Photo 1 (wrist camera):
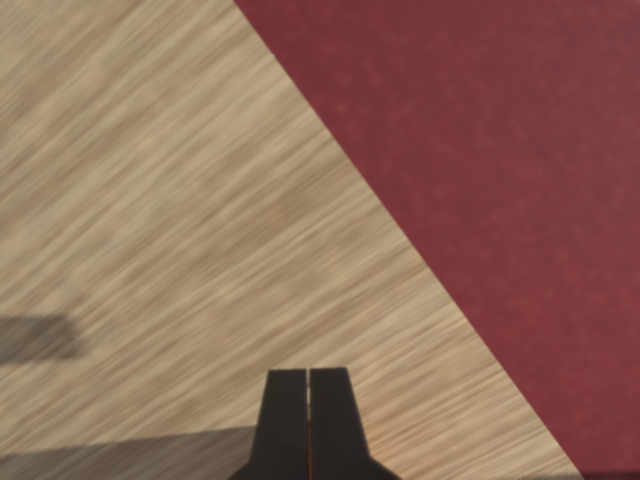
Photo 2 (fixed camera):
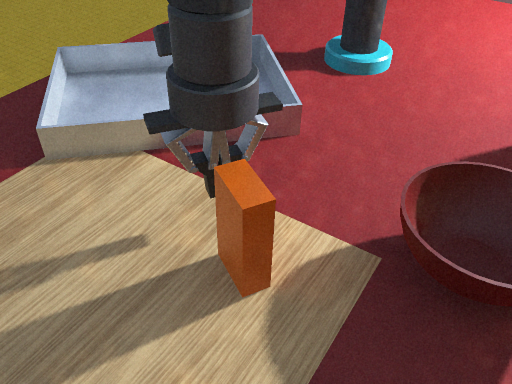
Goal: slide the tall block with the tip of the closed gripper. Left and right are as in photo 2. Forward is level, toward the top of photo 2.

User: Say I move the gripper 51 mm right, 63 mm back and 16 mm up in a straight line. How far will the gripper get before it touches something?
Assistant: About 30 mm
